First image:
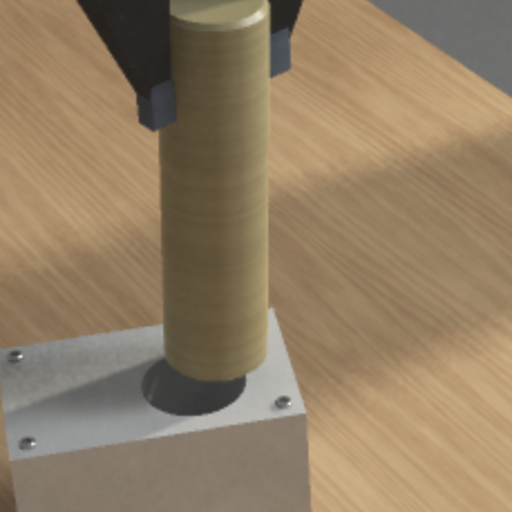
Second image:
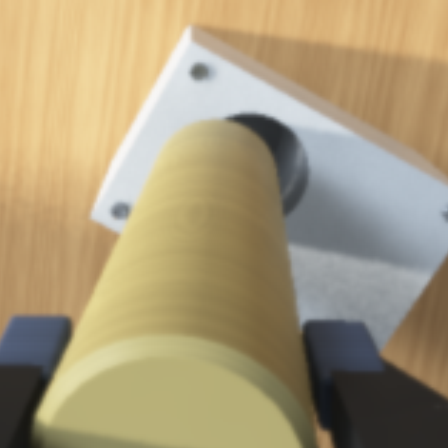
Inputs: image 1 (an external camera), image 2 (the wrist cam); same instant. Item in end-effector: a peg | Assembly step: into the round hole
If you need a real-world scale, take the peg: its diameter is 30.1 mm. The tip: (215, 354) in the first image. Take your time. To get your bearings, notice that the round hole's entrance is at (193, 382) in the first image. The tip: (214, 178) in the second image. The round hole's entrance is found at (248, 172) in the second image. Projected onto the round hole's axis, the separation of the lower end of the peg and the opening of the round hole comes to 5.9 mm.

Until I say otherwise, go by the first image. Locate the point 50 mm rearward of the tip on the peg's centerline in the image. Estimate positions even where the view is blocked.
(214, 207)
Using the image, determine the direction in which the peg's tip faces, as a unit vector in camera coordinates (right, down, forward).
[-0.02, 0.86, 0.51]
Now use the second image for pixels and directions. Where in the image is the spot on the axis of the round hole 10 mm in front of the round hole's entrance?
(251, 183)
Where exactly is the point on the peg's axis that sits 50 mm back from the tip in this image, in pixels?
(204, 251)
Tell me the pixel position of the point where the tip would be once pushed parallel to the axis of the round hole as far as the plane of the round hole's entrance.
(214, 171)
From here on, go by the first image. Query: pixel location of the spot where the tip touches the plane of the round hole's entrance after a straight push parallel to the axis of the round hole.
(217, 370)
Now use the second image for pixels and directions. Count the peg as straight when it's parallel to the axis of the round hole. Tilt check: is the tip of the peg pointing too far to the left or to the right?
right
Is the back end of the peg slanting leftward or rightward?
It slants leftward.
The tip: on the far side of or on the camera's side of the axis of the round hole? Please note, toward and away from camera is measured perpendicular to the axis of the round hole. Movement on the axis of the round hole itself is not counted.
Camera's side
